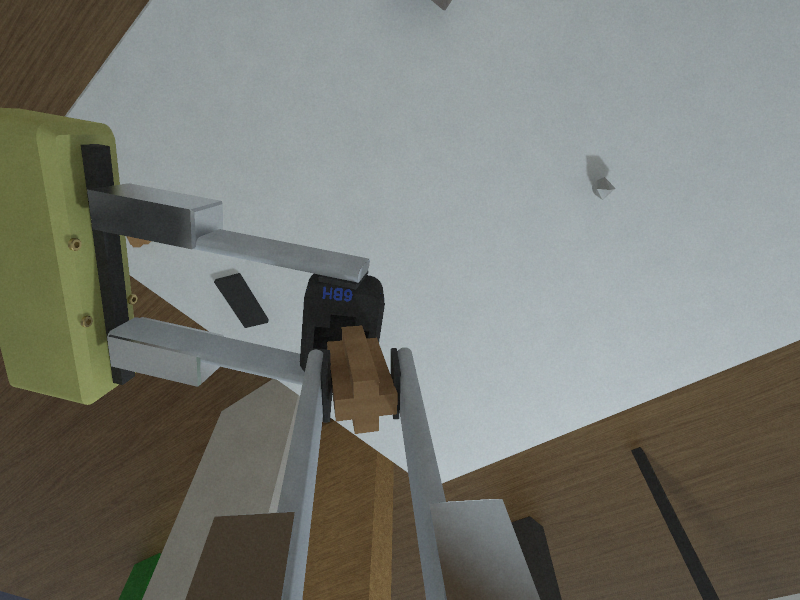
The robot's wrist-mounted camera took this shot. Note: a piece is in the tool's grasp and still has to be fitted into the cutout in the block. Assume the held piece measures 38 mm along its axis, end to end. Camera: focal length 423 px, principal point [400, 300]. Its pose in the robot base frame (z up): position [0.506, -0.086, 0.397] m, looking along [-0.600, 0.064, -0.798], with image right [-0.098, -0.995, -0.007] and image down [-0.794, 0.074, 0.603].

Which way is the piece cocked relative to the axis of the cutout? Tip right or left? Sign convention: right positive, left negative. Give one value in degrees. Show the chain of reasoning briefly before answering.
Tip at [352, 348]
30 mm back along its center line: [363, 392]
If it were straight, that would be at [351, 395]
The difference has a component of 11.4 px right
At about 3.09 px/mm, that's 11.4 / 3.09 = 3.7 mm
Its back end leans asin(3.7 / 30) = 7° that way, so its tip points left
=> -7
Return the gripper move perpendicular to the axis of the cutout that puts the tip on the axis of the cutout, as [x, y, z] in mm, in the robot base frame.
[2.7, 4.2, -0.1]
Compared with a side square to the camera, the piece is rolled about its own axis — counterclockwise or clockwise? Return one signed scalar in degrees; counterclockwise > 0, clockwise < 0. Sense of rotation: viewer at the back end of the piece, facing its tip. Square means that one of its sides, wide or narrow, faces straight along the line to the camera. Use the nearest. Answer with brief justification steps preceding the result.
Across its tip, its midline runs from [327, 350] to [376, 346]
Square to the camera, that would run from [328, 354] to [376, 342]
So it's rolled about 11° clockwise
=> -11
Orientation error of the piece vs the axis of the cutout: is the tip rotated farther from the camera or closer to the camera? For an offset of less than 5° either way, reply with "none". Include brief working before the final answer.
Tip at [352, 348]
30 mm back along its center line: [363, 392]
If it were straight, that would be at [351, 395]
The difference has a component of 2.8 px closer to the camera
At about 2.55 px/mm, that's 2.8 / 2.55 = 1.1 mm
Its back end leans asin(1.1 / 30) = 2° that way, so its tip points farther from the camera
=> none
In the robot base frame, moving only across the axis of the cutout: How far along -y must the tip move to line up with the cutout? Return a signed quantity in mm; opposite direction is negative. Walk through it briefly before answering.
Move right ≈ -4.7 mm, along [-0.20, -0.98, -0.08]
Move farther from the camera ≈ -1.9 mm, along [-0.95, 0.18, 0.24]
y: -4.7 × -0.98 + -1.9 × 0.18 = 4.3 mm
=> -4.3
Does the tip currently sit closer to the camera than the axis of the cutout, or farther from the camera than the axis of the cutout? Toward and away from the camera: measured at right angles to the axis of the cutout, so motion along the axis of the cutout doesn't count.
farther
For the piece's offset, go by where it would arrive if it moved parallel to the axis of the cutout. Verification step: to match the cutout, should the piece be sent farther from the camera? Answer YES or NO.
NO
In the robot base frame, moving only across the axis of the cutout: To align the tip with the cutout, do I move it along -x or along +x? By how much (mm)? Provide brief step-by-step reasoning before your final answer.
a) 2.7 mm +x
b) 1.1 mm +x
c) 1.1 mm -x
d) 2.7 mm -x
Move right ≈ -4.7 mm, along [-0.20, -0.98, -0.08]
Move farther from the camera ≈ -1.9 mm, along [-0.95, 0.18, 0.24]
x: -4.7 × -0.2 + -1.9 × -0.95 = 2.7 mm
=> a
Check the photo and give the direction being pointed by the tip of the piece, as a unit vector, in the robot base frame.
[-0.22, 0.25, -0.94]
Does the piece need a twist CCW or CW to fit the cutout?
It needs a 7° twist CW.
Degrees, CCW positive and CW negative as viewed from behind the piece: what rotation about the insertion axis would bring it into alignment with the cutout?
-7°
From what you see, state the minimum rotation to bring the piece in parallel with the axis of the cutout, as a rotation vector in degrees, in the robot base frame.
[-7, -1, 2]
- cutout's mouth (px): [340, 339]
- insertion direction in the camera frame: [-0.09, -0.40, 0.91]
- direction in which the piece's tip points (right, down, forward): [-0.22, -0.37, 0.90]
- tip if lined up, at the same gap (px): [340, 344]
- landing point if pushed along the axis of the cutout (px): [352, 344]
